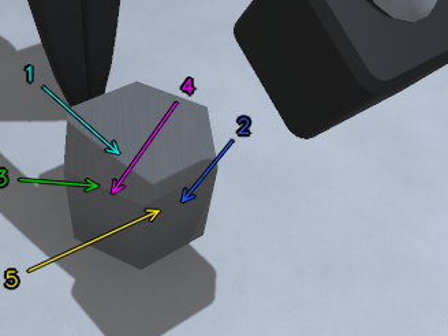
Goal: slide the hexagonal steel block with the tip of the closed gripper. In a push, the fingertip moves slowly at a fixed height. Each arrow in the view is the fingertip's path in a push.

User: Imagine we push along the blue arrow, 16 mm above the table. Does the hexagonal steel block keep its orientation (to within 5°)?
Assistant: No
